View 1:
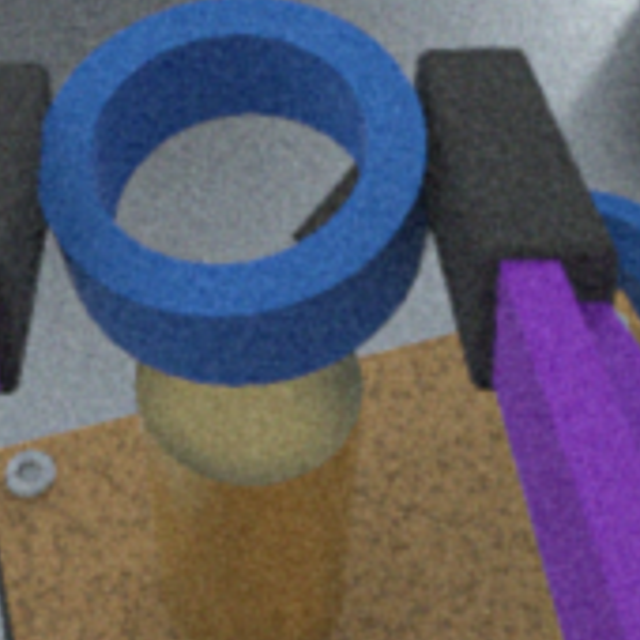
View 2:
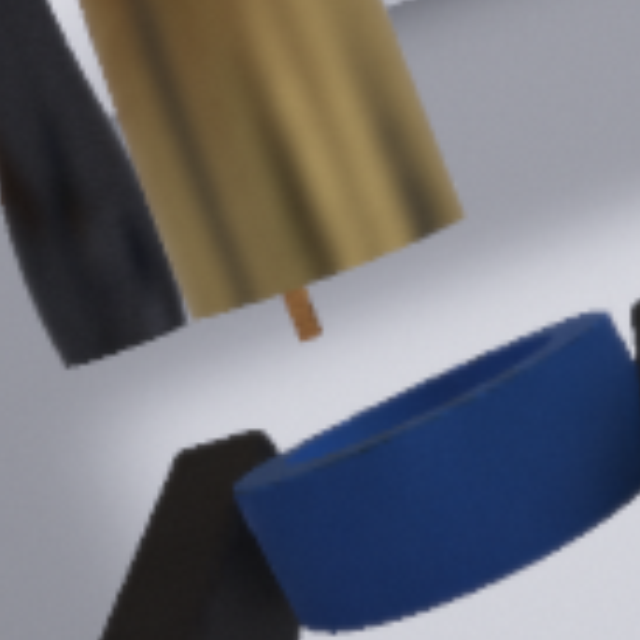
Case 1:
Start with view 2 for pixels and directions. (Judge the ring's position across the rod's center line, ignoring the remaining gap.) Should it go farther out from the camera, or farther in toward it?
Farther in toward the camera, 8.2 mm.
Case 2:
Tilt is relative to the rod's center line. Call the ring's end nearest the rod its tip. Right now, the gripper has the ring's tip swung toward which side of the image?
Left
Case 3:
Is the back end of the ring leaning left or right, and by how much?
Right, 4°
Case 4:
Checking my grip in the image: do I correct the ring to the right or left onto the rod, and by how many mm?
Left, 2.7 mm
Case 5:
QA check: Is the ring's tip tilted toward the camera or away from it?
The tip is tilted 5° away from the camera.
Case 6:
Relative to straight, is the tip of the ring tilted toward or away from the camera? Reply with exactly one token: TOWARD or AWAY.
AWAY
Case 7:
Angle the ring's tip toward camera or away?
toward
